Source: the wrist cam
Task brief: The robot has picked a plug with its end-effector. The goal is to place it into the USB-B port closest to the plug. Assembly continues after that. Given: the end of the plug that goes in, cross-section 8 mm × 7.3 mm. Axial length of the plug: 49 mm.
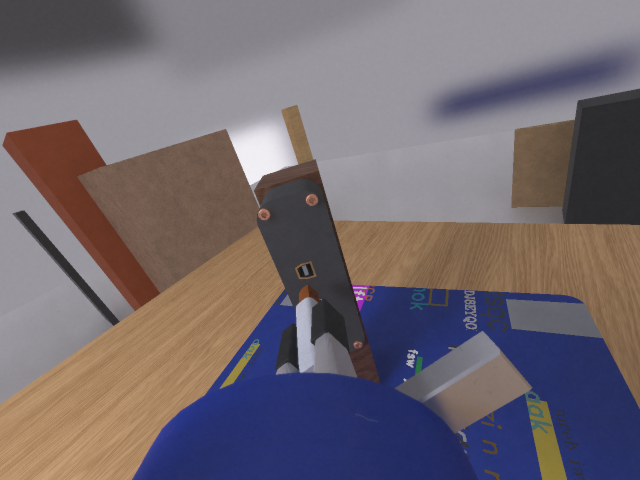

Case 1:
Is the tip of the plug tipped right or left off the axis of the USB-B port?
Left
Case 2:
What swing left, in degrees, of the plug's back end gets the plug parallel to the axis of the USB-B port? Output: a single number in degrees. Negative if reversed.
3
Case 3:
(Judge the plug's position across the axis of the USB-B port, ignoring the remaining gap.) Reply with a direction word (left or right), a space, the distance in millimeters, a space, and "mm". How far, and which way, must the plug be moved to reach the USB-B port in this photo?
left 0.9 mm
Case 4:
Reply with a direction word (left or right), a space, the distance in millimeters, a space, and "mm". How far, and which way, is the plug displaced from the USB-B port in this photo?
right 0.9 mm
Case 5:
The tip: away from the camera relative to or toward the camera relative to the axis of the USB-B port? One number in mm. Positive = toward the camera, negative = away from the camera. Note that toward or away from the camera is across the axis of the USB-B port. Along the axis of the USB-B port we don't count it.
-5.8
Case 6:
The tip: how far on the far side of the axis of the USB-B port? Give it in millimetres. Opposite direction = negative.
5.8
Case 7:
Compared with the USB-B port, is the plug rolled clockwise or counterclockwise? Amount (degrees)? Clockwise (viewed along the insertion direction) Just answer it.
Counterclockwise, 26°
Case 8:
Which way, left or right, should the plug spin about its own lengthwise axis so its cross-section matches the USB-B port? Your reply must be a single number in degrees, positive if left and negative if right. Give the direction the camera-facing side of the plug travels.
-26
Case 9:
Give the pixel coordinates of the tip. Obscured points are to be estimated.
[307, 292]
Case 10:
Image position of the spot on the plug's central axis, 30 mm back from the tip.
[312, 336]
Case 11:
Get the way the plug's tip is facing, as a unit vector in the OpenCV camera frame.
[-0.11, -0.42, 0.90]
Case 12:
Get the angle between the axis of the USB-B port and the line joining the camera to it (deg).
33°
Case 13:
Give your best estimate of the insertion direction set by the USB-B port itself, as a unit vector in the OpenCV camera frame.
[-0.06, -0.44, 0.90]
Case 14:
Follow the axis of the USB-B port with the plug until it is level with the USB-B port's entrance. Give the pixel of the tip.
[307, 279]
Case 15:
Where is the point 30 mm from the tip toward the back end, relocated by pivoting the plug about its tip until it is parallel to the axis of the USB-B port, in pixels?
[309, 337]
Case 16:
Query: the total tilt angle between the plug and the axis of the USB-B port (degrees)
3°
